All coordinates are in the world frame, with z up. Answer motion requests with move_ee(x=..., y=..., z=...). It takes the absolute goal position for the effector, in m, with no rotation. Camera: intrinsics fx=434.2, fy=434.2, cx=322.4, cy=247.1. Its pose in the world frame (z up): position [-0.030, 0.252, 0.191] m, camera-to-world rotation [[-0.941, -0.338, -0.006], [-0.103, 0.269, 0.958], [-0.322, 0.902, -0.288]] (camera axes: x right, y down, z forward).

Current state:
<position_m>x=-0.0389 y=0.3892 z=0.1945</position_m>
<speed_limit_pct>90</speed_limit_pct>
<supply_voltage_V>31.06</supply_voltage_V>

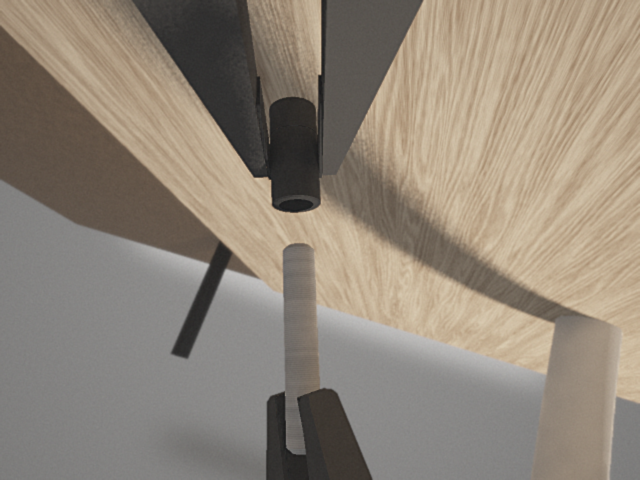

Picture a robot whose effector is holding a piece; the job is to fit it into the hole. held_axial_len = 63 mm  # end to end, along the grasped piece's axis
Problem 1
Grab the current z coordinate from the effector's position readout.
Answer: 0.1945
